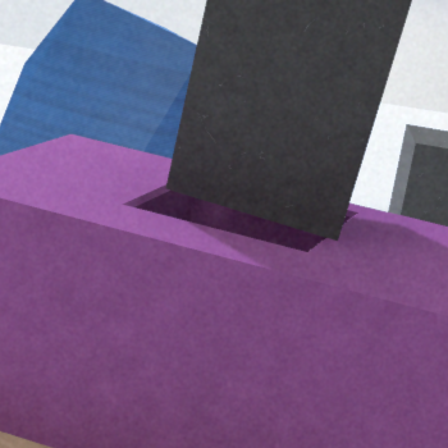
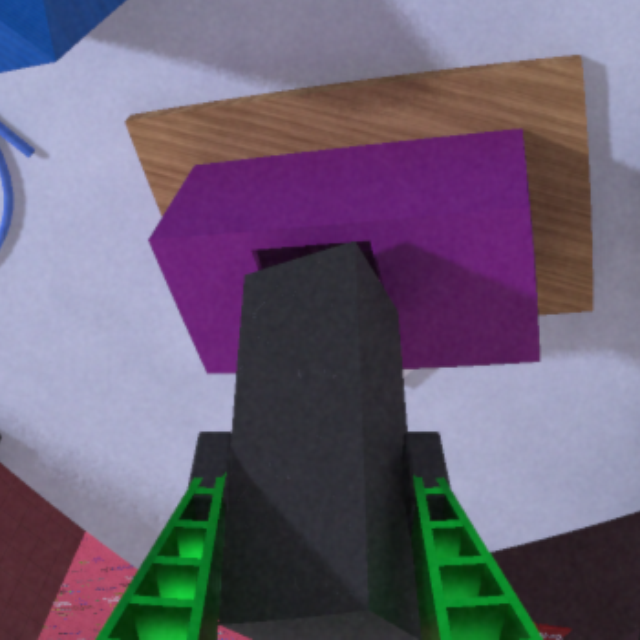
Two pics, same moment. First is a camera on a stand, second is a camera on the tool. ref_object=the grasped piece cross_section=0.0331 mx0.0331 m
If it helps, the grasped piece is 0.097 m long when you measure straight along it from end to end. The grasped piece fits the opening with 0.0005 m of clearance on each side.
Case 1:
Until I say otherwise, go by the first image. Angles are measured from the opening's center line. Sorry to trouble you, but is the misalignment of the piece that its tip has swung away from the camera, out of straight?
Yes
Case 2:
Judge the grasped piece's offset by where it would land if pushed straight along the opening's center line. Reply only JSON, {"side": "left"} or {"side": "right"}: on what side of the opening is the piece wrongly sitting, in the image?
{"side": "right"}
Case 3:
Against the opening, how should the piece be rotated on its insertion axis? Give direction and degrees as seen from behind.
Clockwise 10°
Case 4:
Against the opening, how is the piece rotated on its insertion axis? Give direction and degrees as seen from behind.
Anticlockwise 10°
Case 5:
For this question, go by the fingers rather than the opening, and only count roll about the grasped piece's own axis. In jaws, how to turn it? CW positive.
+25°
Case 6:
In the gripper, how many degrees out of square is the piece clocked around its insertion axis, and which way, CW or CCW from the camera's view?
25° CCW
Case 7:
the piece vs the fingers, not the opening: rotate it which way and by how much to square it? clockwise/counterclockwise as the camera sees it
clockwise, 25°
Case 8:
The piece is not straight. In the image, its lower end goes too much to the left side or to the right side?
left
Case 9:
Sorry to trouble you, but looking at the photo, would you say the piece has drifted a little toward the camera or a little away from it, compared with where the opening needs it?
away
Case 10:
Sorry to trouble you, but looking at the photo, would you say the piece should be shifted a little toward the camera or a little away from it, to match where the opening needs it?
toward
